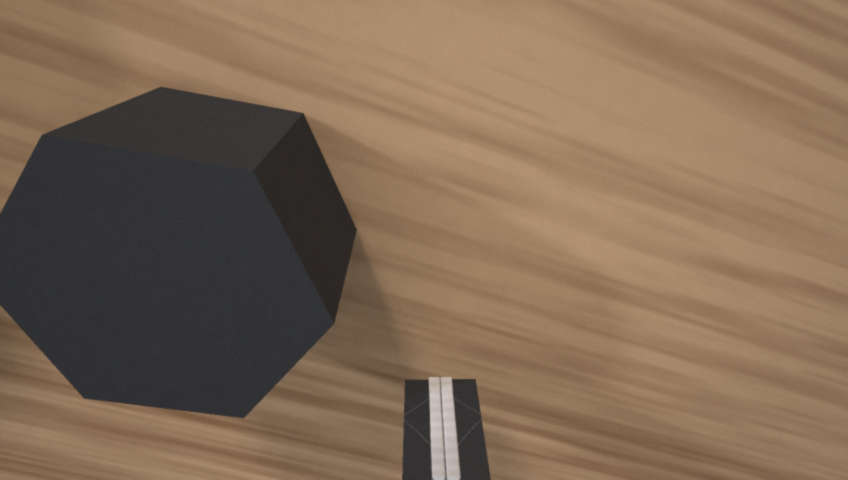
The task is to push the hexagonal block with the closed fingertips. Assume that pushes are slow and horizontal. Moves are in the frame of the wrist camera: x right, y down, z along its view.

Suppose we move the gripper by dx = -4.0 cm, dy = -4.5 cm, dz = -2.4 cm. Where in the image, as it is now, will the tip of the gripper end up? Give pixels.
(218, 191)

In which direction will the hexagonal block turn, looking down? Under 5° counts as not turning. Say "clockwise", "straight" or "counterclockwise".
counterclockwise

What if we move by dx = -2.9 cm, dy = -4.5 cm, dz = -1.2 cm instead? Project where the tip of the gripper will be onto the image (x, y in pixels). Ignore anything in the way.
(297, 194)

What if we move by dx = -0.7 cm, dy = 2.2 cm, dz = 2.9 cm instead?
(411, 444)

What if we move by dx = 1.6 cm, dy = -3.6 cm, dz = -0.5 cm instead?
(511, 242)

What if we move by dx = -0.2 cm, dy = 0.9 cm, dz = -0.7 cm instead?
(431, 452)

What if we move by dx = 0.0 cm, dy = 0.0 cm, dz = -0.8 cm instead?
(440, 409)
